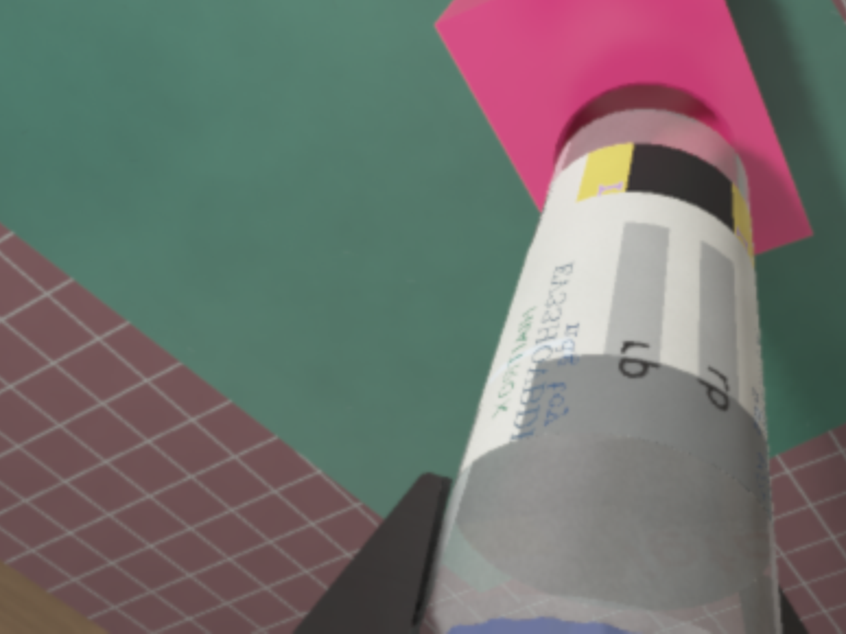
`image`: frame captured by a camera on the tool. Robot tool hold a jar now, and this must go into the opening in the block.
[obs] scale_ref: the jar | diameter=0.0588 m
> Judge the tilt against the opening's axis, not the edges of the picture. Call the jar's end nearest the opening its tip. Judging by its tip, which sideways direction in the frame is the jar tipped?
Right
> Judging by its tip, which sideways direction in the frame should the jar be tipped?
Left
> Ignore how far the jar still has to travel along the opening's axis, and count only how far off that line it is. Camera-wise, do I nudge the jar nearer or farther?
farther
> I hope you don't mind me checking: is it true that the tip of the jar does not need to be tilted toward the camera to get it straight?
Yes
